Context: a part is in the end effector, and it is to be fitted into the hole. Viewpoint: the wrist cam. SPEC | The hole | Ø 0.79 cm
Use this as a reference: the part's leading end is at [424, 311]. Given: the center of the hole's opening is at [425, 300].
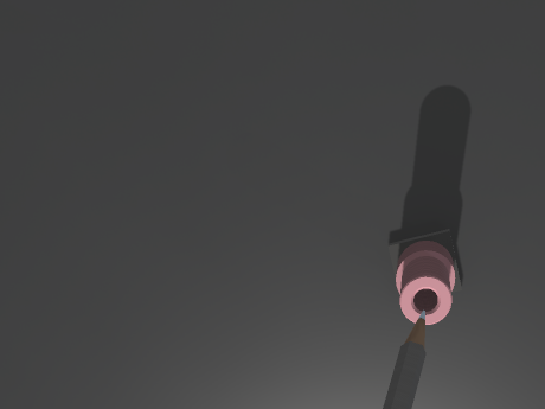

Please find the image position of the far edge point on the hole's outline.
[425, 312]

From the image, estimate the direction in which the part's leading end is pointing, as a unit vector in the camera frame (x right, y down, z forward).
[0.30, -0.79, 0.53]

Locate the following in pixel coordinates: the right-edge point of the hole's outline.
[438, 300]

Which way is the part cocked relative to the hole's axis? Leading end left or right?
right

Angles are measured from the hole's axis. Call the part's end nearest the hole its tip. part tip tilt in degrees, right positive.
12

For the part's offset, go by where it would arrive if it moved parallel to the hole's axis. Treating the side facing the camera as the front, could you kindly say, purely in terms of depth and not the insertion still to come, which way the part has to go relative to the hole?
Toward the back

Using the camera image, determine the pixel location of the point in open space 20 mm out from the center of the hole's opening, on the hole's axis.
[426, 319]

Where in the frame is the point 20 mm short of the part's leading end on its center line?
[409, 365]

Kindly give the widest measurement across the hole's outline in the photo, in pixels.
25

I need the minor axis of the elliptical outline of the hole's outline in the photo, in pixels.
23

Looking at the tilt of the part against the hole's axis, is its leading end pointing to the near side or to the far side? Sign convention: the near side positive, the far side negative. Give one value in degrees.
30

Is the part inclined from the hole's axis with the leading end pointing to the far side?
no

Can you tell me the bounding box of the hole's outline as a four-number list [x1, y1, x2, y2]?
[413, 289, 438, 312]

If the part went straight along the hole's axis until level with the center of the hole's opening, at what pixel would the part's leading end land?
[423, 278]

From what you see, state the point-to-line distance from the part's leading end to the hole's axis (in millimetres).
7.4
